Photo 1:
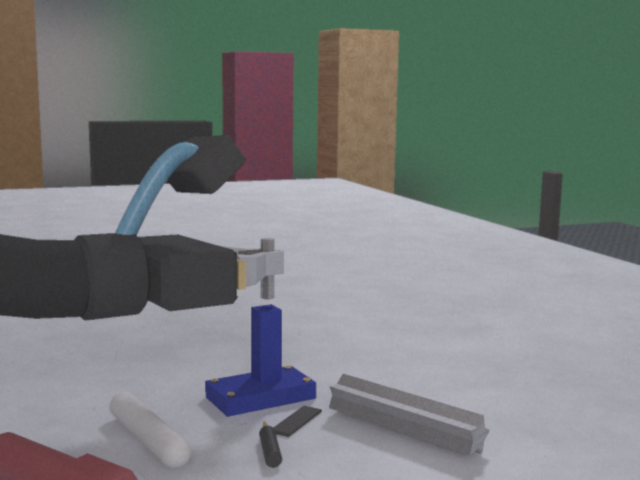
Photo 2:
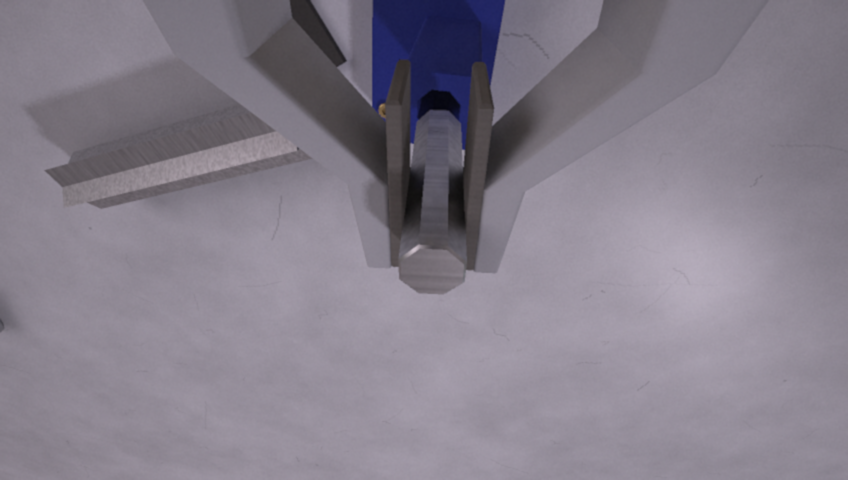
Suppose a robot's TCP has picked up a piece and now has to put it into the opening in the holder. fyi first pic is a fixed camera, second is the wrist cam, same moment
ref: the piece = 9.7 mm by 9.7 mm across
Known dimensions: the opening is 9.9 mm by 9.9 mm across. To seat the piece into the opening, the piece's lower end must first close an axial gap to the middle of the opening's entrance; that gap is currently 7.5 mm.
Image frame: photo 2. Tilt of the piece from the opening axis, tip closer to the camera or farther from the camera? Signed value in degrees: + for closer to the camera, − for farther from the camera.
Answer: 1.3
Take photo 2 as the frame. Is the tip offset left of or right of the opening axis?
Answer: Right
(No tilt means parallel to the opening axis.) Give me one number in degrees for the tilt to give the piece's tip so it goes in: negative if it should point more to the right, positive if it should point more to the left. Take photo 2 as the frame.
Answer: -3.3°
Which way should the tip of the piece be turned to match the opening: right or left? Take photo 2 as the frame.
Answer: Right
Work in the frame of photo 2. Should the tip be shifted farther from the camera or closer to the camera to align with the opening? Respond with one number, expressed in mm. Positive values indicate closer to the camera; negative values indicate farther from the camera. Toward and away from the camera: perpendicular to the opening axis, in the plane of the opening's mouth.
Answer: 1
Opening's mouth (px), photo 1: [266, 308]
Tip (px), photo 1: [267, 298]
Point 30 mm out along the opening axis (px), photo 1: [266, 269]
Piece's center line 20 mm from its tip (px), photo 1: [267, 271]
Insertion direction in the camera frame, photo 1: [-0.02, 0.98, 0.19]
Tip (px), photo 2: [438, 130]
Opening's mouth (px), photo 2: [438, 111]
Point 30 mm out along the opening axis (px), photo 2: [426, 175]
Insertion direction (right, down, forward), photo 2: [0.10, -0.62, 0.78]
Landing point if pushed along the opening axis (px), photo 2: [440, 117]
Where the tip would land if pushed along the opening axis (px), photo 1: [267, 307]
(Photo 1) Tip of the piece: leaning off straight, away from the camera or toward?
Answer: Toward
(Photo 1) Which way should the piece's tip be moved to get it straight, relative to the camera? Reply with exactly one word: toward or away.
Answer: away
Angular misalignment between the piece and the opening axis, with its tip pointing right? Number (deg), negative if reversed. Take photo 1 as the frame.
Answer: 0.0
